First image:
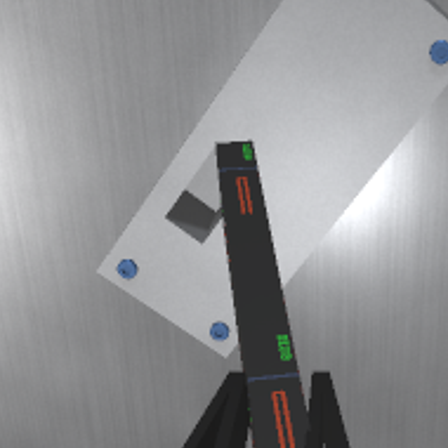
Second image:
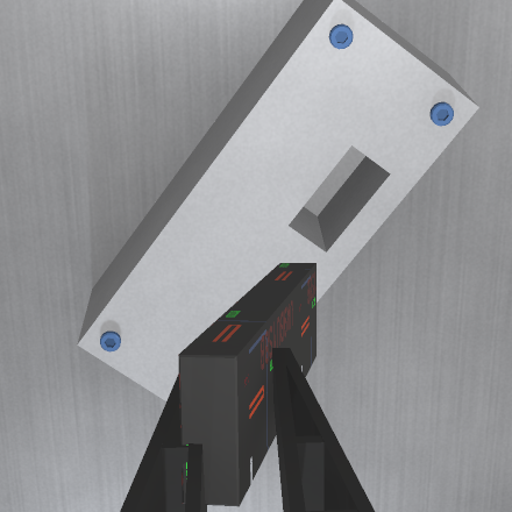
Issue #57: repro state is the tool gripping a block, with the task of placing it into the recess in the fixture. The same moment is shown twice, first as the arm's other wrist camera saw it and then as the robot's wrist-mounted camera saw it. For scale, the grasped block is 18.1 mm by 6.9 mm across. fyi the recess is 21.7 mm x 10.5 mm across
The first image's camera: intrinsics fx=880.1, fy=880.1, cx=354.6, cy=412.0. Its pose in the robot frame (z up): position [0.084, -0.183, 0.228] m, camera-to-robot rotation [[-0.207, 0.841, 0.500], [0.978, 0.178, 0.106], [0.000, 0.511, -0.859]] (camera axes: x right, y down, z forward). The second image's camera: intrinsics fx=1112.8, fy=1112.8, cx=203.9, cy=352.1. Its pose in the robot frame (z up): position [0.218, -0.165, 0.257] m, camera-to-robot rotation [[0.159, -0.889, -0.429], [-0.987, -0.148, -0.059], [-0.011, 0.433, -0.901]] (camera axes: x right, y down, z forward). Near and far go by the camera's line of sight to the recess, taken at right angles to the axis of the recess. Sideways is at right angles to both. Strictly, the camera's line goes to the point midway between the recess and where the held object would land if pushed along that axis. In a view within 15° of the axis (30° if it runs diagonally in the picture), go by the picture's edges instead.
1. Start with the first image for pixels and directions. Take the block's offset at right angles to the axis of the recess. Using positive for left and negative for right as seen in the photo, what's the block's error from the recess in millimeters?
-4.3 mm
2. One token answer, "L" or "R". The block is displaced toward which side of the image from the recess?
R
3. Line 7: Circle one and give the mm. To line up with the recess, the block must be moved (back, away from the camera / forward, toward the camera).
Back, away from the camera, 15.1 mm
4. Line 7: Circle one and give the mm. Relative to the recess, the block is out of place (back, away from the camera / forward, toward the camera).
Forward, toward the camera, 15.1 mm
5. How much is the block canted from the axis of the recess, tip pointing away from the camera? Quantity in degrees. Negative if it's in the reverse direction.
-8
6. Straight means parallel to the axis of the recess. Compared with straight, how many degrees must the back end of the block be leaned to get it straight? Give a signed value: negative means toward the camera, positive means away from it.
-8°
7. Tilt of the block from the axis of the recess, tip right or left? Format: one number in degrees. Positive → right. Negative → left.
-16
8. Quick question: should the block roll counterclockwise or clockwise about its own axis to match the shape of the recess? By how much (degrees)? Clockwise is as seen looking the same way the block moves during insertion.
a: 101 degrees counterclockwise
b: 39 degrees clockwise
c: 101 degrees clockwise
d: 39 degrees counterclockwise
b
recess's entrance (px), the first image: (209, 195)
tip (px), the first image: (237, 184)
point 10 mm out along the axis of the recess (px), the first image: (203, 209)
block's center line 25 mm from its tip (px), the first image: (249, 260)
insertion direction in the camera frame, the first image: [0.00, -0.51, 0.86]
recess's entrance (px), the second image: (338, 200)
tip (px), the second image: (298, 309)
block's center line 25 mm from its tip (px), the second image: (281, 333)
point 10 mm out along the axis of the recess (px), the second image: (343, 215)
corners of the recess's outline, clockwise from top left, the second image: (351, 145), (390, 174), (326, 252), (288, 225)
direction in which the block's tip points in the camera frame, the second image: [0.20, -0.20, 0.96]
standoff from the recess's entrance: 31.1 mm
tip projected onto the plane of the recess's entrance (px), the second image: (289, 252)
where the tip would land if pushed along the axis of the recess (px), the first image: (253, 144)
